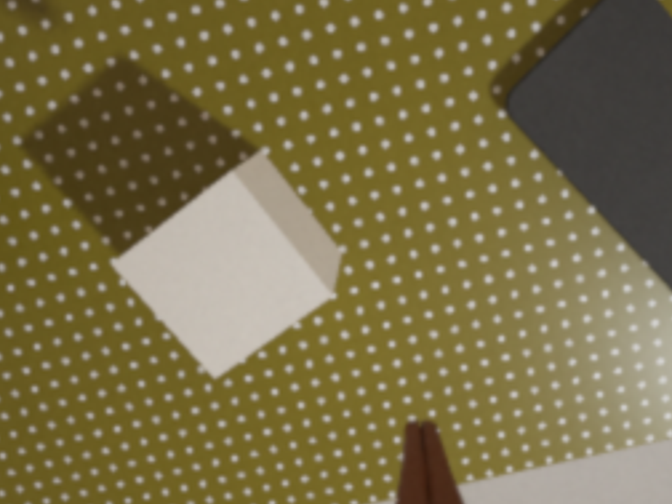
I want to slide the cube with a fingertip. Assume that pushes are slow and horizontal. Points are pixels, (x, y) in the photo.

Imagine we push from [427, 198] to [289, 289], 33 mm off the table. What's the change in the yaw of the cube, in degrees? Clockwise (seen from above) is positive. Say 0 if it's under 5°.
24
